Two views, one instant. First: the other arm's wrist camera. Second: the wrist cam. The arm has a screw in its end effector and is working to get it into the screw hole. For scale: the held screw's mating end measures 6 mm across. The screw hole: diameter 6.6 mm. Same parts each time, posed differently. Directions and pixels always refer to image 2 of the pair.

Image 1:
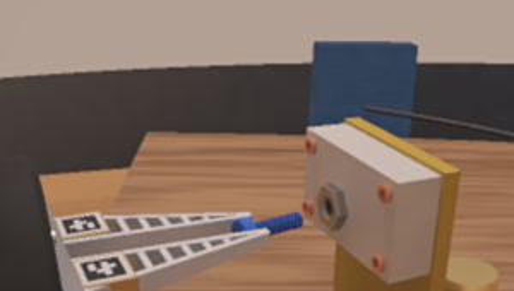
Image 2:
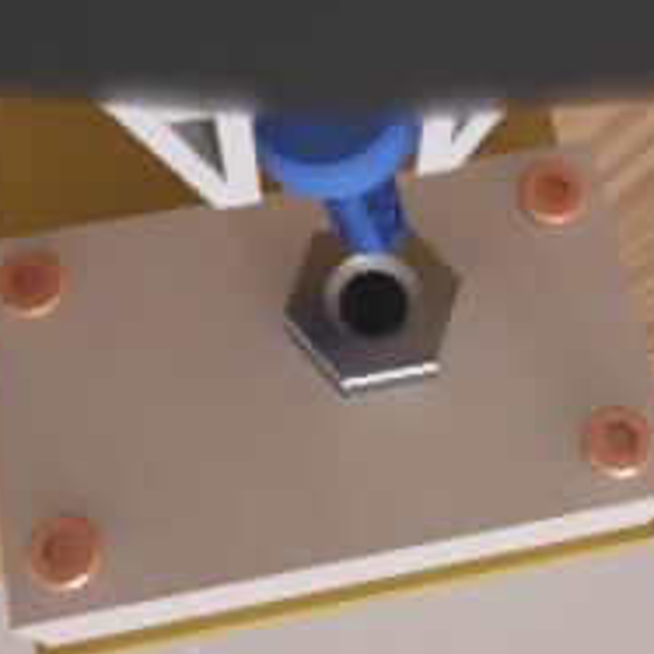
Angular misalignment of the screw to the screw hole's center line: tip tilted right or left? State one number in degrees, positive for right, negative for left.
9

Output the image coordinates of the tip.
[371, 224]

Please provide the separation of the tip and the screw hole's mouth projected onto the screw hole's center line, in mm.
11.3 mm

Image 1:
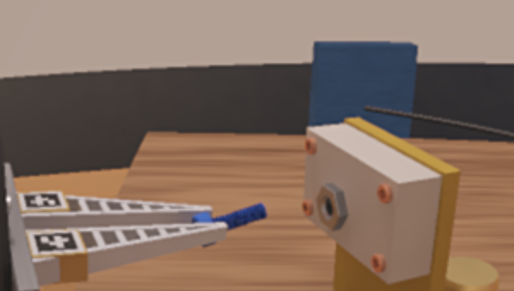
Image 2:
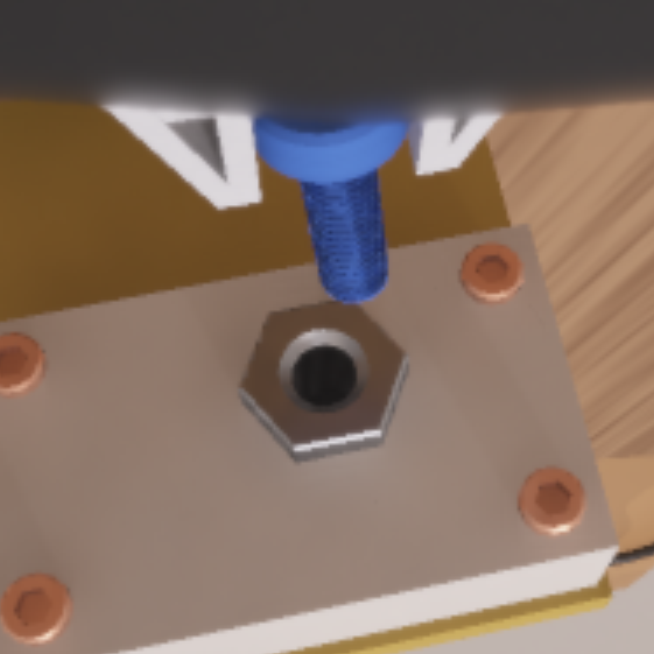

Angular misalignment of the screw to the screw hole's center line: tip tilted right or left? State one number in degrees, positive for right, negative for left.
3

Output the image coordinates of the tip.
[354, 274]

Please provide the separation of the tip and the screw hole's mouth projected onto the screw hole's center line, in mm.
23.7 mm

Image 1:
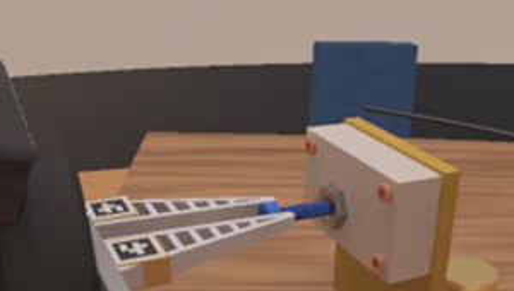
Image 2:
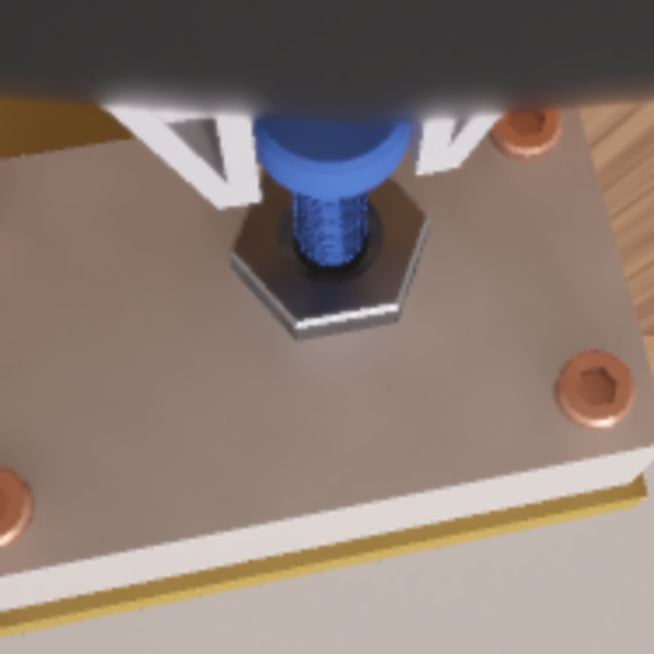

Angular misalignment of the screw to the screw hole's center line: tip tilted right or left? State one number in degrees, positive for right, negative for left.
0

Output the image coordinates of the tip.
[330, 233]

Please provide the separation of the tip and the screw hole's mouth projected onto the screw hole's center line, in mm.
0.2 mm

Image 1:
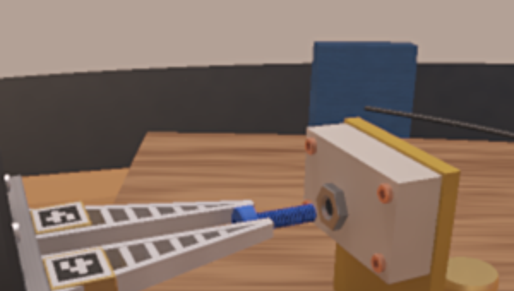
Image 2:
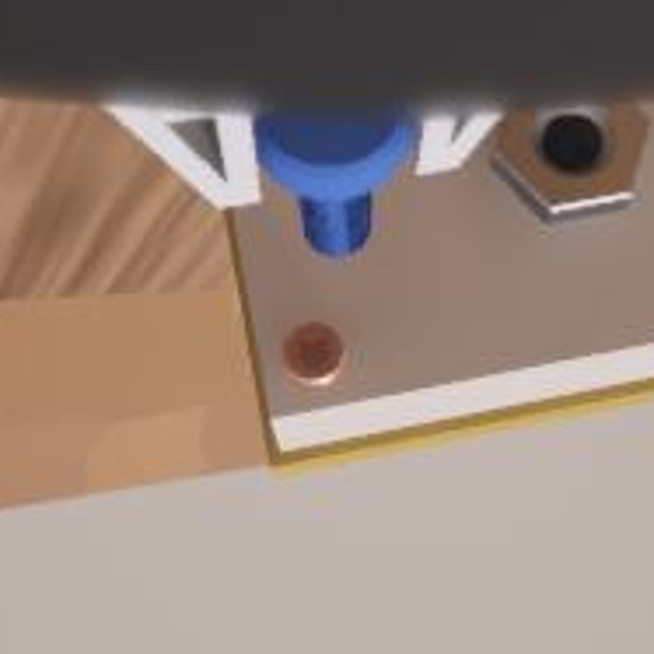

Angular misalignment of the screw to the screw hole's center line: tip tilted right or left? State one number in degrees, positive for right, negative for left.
0

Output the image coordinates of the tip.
[337, 226]

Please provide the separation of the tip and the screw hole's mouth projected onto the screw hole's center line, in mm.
21.3 mm

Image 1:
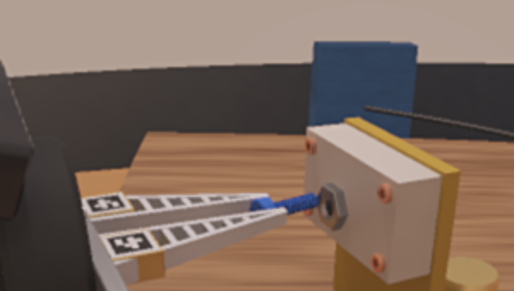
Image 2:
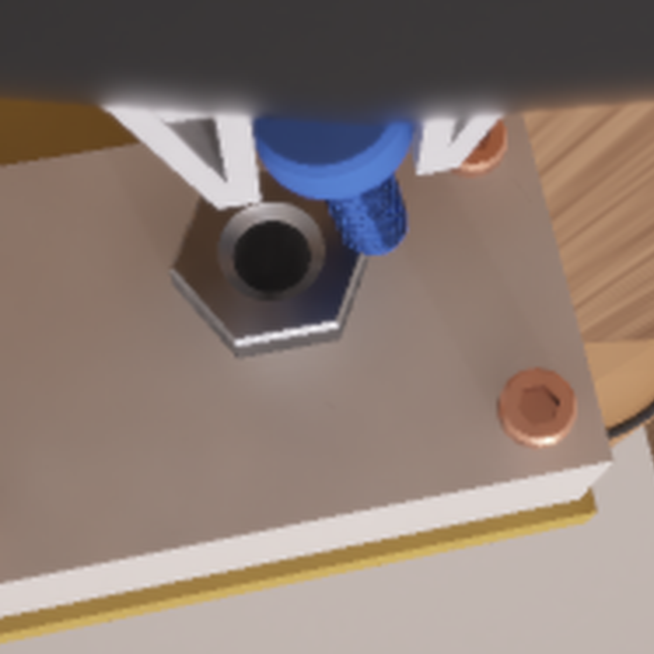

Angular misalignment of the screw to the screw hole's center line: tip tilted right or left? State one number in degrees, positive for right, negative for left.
10

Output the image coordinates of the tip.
[374, 224]

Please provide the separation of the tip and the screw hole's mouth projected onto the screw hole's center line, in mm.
0.6 mm
